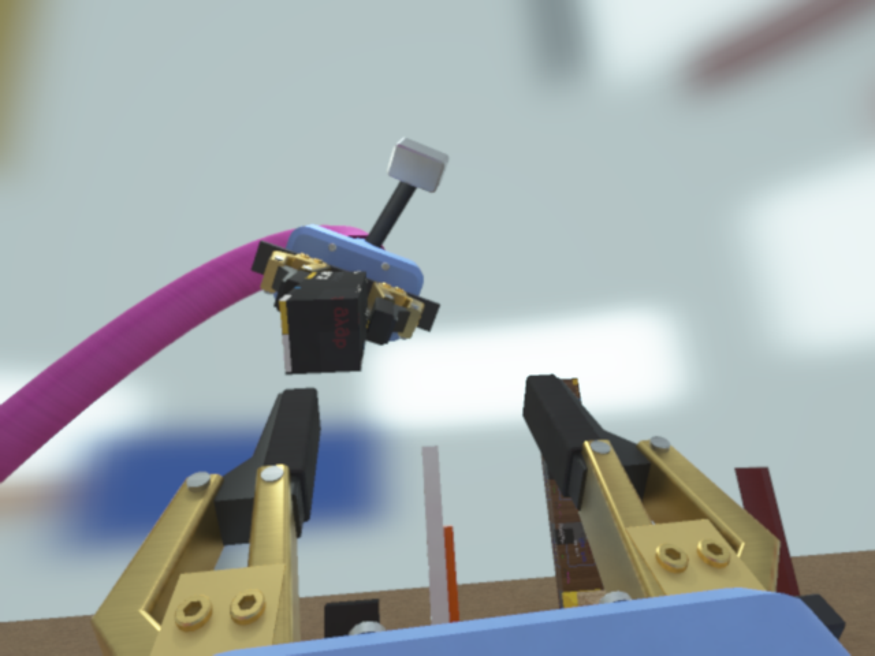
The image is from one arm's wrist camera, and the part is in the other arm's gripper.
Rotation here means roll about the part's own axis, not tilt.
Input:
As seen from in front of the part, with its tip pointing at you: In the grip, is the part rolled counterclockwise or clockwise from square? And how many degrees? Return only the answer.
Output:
Counterclockwise, 22 degrees
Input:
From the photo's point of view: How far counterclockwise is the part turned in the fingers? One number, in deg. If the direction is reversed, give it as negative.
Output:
+22
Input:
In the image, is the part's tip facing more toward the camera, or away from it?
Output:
Toward
